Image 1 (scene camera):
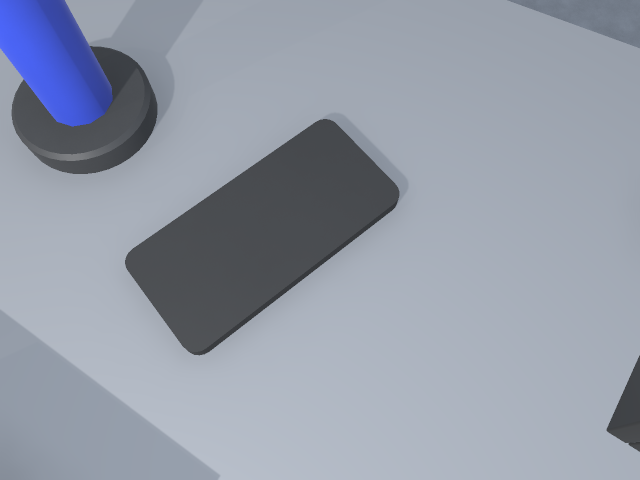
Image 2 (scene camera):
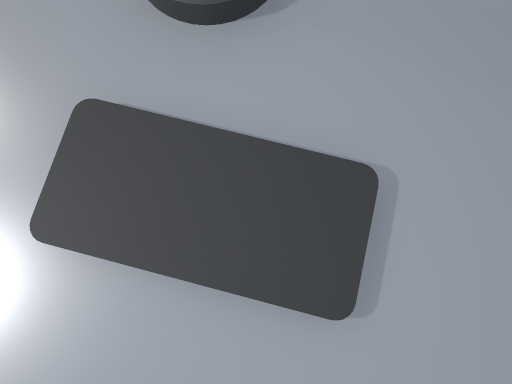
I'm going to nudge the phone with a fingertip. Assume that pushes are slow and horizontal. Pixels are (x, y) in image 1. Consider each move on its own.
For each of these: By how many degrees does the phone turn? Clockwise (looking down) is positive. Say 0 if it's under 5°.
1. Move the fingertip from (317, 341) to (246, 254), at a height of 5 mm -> 16
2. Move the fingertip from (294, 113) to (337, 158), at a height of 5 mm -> 18
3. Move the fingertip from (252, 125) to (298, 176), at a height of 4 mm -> 16
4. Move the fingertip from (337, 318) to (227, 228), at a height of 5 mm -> 21
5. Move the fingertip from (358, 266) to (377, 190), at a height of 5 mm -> -11
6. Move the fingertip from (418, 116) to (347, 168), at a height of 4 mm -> 0
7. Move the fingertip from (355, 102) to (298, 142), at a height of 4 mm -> -8
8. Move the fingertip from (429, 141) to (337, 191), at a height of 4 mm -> 0
